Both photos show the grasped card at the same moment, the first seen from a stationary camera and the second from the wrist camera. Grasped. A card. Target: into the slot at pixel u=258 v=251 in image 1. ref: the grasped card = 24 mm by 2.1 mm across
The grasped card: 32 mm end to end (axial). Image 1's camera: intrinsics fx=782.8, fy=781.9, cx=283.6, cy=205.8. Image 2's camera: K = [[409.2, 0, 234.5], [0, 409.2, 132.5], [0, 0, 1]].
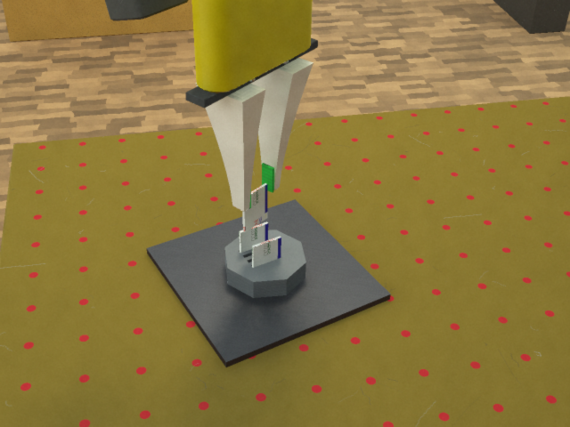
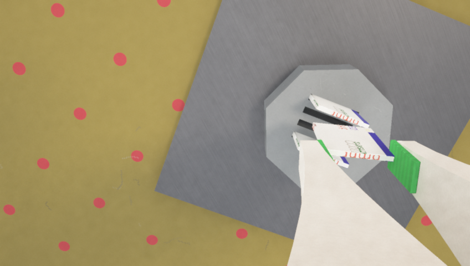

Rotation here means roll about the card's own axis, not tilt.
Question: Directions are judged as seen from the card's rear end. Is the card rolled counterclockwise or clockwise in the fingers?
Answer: Clockwise

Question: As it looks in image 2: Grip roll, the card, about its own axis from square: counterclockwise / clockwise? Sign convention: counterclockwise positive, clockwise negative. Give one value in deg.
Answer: -5

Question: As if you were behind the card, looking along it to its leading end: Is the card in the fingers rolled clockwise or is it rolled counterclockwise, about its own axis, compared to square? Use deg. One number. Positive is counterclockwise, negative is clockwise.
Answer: -5

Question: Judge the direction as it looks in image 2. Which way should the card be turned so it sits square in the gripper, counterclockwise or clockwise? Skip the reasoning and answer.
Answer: Counterclockwise
